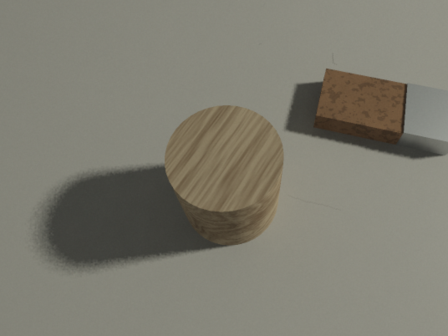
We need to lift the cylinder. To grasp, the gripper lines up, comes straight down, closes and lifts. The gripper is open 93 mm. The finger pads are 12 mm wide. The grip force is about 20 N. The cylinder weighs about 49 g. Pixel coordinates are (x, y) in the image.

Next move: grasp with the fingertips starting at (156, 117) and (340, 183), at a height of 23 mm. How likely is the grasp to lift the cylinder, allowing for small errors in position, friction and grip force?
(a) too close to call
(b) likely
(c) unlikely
a
